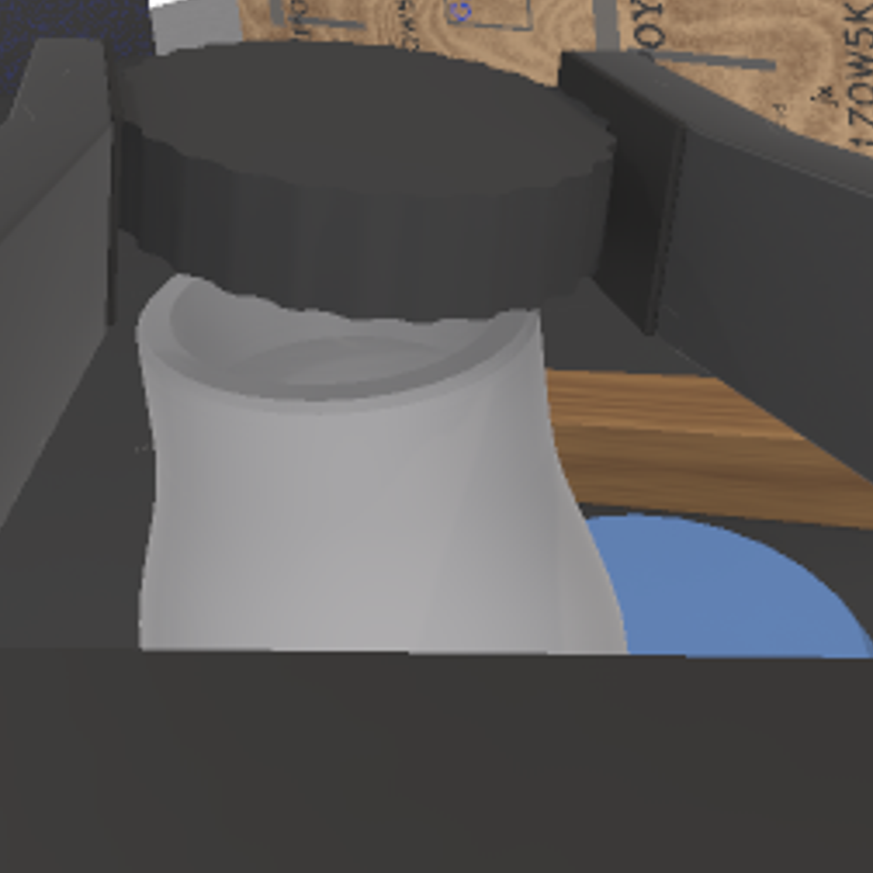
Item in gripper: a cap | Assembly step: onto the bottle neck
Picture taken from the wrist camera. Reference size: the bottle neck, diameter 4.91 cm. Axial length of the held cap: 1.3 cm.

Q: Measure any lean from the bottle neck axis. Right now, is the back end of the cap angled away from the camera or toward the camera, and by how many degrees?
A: Toward the camera, 2 degrees
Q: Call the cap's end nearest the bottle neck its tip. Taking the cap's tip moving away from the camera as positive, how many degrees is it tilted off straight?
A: 2°
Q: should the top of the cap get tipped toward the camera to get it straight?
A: no
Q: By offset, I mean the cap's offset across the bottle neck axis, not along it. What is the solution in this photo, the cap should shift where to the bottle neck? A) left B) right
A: A
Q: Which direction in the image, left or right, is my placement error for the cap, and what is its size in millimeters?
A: Right, 3.2 mm
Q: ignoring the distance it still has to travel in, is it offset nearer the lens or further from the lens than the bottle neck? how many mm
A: nearer the lens, 7.4 mm
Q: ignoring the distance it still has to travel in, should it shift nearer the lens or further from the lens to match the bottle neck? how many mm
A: further from the lens, 7.4 mm
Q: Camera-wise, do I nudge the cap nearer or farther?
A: farther
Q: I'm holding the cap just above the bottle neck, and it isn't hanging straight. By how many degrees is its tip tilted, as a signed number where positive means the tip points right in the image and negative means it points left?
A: -11°
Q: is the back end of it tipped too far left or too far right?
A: right
